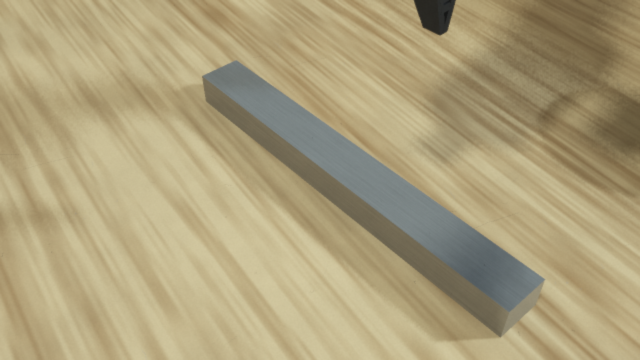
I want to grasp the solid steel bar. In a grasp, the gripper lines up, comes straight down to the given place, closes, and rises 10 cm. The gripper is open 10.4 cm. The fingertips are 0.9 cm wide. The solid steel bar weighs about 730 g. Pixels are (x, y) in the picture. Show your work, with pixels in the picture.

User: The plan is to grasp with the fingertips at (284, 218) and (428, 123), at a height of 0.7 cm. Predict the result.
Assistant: Way in: clear.
The fingers overlap it by 1.1 cm from their tips.
Width at the pads: 2.4 cm
Once gripped, the pads press on it head-on.
Weight: about 730 g
Center of mass: (345, 174), 0.1 cm horizontally from the middle of where it's gripped
The pads can hold that.
Answer: It's held firmly, and lifts cleanly.
